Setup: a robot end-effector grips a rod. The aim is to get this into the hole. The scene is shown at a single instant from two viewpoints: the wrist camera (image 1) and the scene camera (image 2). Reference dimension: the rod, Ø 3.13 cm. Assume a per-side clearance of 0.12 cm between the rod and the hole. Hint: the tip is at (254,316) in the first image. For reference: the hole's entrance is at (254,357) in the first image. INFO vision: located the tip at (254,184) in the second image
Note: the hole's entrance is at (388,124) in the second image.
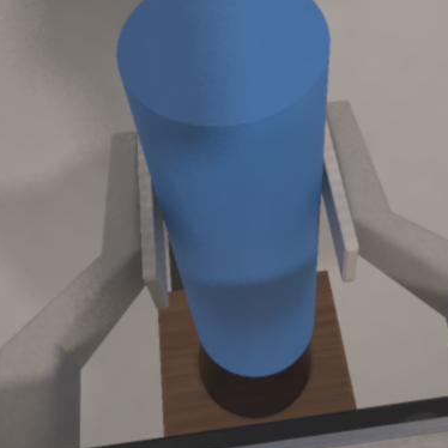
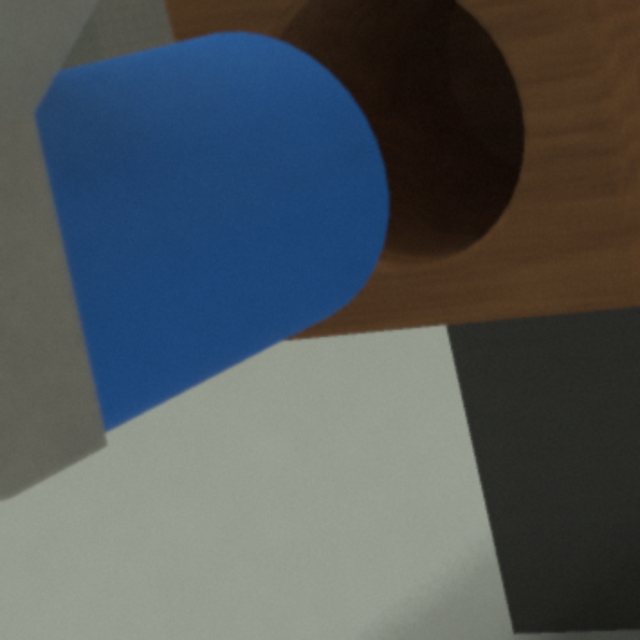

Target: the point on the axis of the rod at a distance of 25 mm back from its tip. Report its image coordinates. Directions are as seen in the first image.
(250,276)
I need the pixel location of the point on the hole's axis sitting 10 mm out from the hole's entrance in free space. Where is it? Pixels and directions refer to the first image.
(252,345)
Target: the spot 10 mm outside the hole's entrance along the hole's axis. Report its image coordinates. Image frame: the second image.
(348,139)
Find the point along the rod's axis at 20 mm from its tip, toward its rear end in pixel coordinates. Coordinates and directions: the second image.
(145,225)
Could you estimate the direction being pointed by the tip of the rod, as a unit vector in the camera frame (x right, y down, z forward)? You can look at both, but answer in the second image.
[0.32, -0.36, 0.88]
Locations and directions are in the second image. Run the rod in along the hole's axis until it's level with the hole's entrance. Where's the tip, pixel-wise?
(377,137)
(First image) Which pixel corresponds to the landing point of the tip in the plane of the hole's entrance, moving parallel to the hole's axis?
(259,352)
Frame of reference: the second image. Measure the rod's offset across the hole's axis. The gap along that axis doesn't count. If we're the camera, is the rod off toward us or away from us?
away from us
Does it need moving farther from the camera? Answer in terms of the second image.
No.
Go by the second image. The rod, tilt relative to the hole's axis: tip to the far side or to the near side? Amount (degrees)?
1 deg to the near side
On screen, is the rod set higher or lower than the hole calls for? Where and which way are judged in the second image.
lower
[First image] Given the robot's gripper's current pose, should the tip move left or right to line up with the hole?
Left
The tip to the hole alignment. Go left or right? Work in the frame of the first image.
Left
